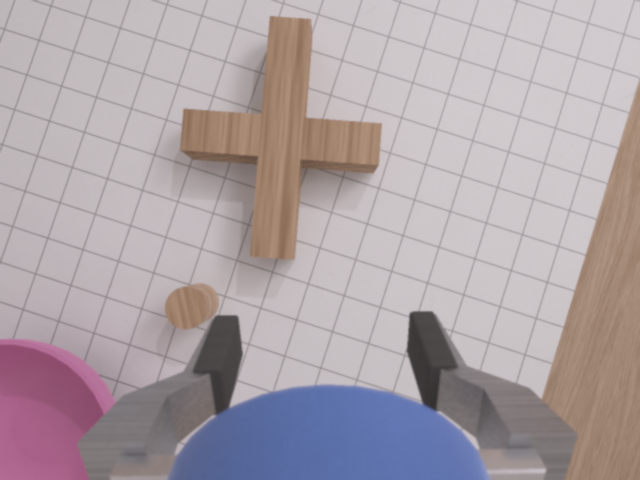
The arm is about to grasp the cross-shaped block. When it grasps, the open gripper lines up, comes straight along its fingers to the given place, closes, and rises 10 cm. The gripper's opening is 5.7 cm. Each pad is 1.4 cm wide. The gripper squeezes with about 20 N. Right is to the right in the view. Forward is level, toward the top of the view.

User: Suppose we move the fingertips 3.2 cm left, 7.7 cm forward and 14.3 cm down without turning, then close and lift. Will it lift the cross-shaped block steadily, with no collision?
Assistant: Yes

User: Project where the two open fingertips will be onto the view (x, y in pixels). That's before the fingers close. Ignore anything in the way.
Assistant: (236, 182) and (318, 181)

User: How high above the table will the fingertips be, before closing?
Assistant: 1.4 cm

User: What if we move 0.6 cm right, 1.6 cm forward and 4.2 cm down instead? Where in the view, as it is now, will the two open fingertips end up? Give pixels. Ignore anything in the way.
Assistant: (274, 280) and (402, 278)

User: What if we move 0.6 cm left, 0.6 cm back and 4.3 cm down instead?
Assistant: (246, 329) and (374, 327)

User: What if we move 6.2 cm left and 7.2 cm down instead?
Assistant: (148, 307) and (259, 305)

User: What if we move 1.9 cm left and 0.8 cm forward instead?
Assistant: (185, 312) and (351, 309)
